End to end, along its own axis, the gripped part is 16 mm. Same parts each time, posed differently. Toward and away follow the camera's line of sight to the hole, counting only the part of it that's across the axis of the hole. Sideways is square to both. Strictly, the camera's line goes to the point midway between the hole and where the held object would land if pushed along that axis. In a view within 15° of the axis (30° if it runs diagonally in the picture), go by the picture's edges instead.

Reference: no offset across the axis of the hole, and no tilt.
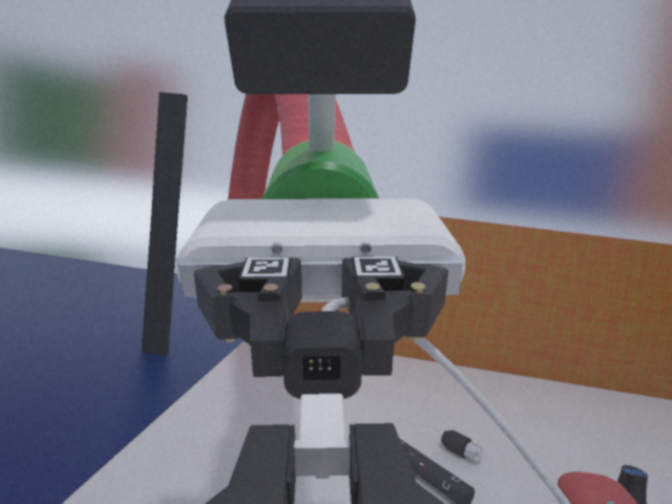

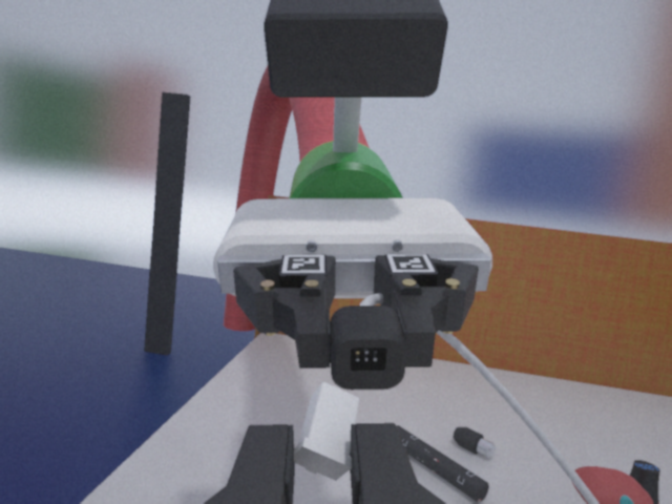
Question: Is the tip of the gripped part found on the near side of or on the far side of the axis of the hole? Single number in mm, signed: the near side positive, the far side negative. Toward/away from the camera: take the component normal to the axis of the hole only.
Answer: 6
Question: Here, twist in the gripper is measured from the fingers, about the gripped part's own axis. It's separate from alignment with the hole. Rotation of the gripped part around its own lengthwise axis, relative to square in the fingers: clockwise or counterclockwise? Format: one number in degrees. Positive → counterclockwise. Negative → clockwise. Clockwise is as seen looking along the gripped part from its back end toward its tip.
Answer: -24
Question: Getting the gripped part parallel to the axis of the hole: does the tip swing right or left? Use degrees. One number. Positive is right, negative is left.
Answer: -14
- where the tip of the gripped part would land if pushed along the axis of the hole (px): x=333, y=344

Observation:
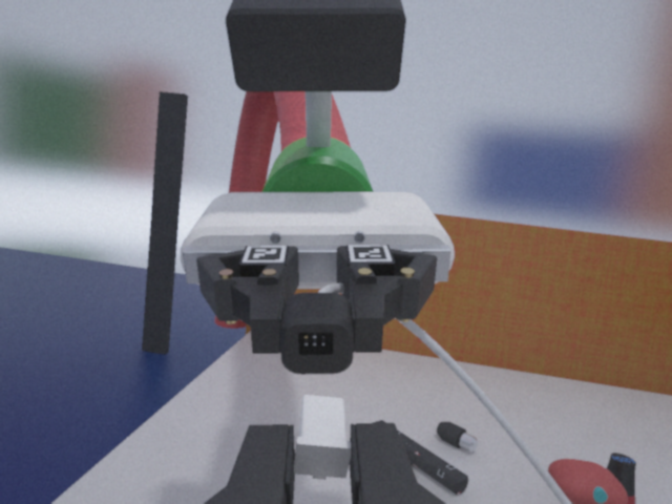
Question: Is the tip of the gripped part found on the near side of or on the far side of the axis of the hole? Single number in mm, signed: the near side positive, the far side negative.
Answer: -1
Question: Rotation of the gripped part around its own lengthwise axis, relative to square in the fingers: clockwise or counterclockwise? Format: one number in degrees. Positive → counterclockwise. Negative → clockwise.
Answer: -8
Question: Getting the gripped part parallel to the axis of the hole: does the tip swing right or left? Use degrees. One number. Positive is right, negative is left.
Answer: 0
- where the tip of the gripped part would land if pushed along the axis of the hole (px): x=321, y=346

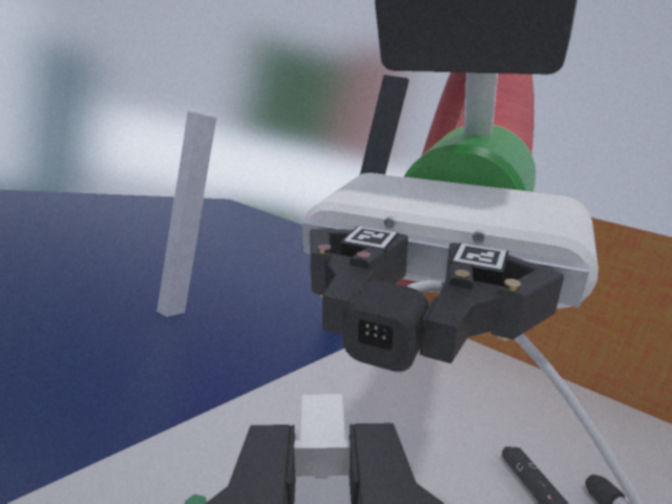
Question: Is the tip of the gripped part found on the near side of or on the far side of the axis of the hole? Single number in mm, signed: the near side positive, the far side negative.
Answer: -6
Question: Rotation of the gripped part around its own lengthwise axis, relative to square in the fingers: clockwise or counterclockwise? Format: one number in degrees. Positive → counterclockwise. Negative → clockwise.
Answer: 0
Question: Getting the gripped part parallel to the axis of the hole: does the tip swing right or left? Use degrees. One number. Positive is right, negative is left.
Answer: 23
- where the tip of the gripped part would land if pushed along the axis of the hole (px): x=361, y=346

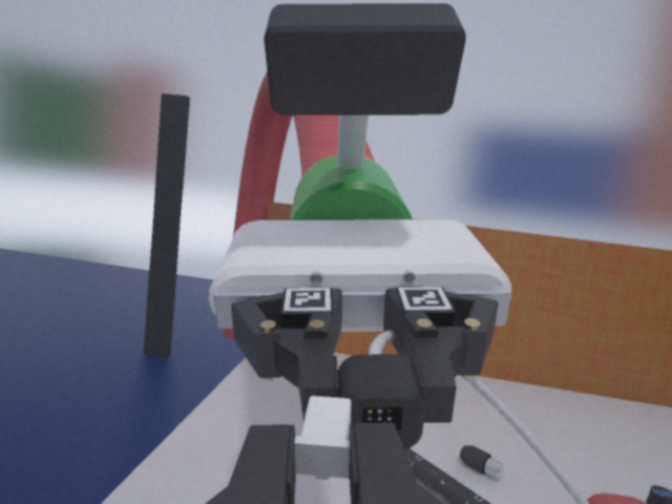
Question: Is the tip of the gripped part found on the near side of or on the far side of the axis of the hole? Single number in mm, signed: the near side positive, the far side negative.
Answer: 7
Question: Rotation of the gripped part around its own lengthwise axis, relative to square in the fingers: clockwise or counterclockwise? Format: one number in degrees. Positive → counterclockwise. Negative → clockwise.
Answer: 0
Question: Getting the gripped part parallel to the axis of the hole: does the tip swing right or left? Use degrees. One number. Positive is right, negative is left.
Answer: -7
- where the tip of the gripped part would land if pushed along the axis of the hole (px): x=330, y=403

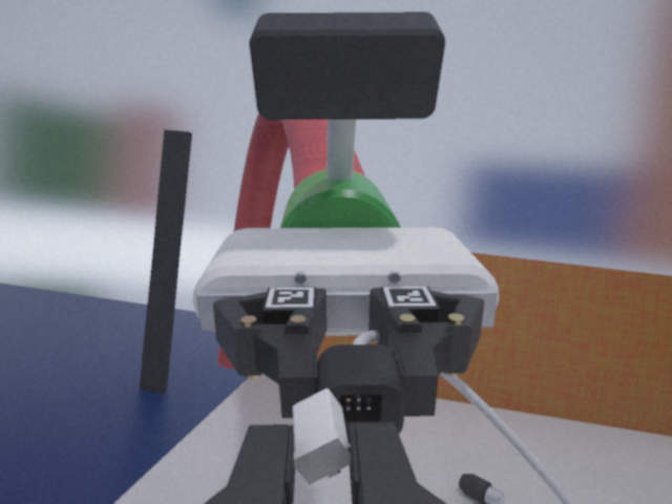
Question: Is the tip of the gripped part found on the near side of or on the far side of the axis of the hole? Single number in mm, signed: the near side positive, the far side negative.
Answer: 2
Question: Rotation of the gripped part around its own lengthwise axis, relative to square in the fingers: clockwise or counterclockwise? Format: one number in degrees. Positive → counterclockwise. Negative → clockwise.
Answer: 29
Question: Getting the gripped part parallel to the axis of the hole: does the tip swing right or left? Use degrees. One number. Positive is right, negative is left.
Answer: 4
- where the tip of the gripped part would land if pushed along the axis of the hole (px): x=317, y=405

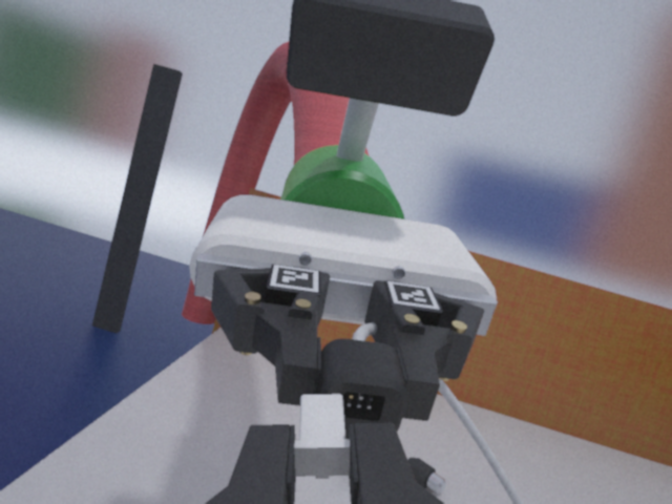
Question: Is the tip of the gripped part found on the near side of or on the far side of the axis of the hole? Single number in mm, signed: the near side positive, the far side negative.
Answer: 1
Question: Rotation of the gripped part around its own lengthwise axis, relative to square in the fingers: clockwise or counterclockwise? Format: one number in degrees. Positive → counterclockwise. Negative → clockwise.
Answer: 0
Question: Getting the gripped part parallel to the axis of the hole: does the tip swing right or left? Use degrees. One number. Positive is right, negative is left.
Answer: 0
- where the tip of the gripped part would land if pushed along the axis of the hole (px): x=321, y=405
